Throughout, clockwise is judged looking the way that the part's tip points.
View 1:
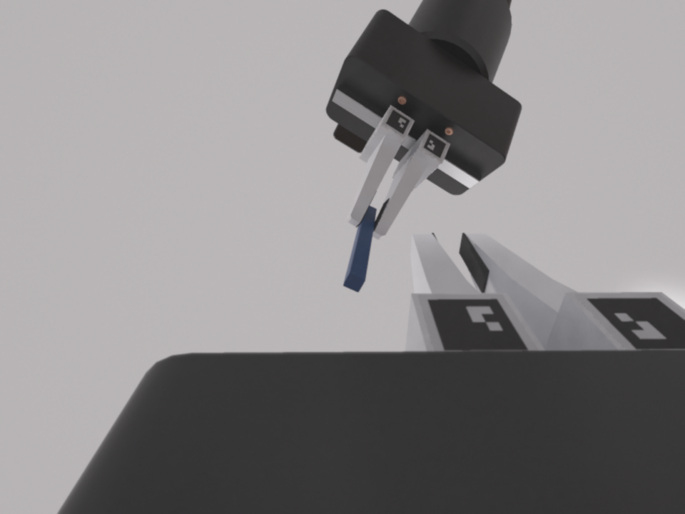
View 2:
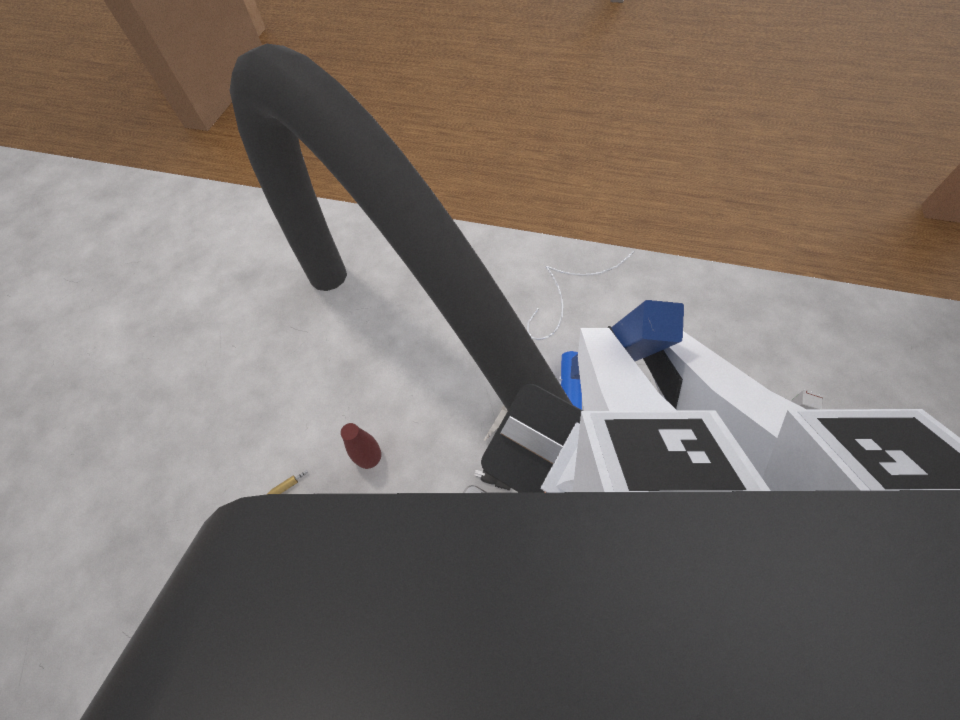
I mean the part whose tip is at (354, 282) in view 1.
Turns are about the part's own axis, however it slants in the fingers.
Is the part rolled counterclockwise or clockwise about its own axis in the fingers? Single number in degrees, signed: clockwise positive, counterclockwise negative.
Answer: 6
